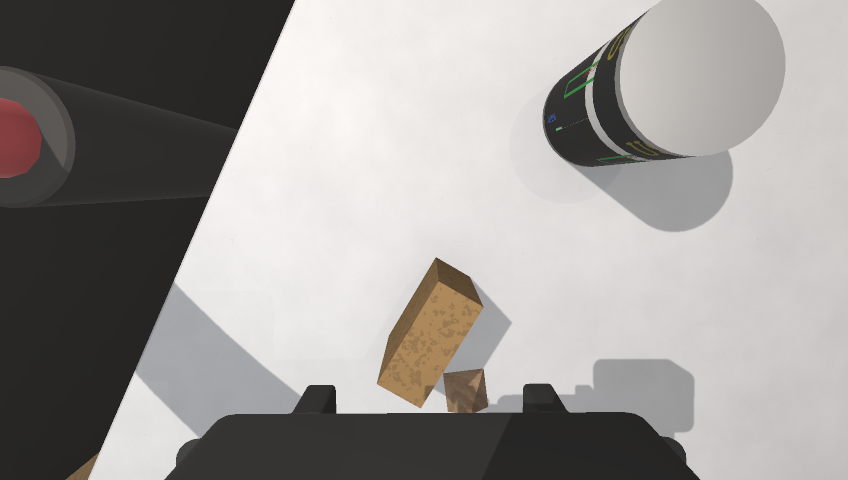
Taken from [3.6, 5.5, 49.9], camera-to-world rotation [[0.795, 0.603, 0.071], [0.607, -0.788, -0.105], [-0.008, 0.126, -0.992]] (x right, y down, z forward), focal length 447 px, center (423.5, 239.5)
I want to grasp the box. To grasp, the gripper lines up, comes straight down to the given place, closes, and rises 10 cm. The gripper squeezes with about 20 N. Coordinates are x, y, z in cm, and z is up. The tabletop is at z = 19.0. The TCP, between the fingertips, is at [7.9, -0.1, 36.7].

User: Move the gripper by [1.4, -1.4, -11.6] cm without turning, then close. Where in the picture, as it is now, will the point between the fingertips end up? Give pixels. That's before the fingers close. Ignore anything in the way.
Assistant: [432, 340]

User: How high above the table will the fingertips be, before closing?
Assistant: 6.1 cm

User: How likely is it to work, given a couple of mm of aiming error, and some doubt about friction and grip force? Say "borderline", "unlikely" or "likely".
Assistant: likely
